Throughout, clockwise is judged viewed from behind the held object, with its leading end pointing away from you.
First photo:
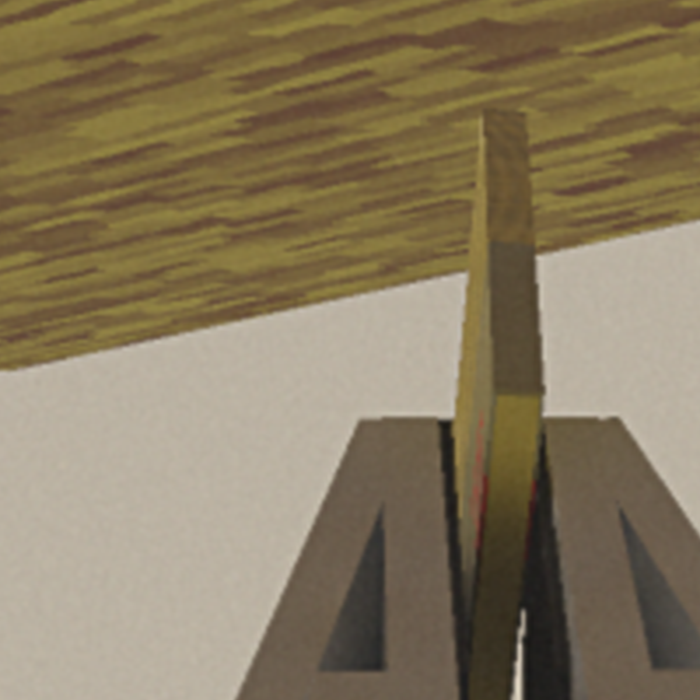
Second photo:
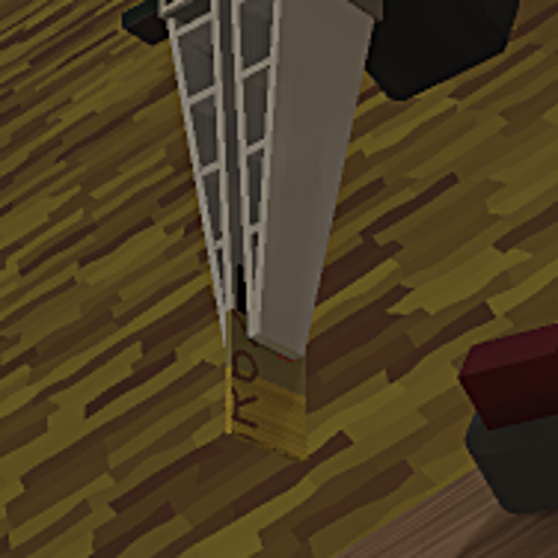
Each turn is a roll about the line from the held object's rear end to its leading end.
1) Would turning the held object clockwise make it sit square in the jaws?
no
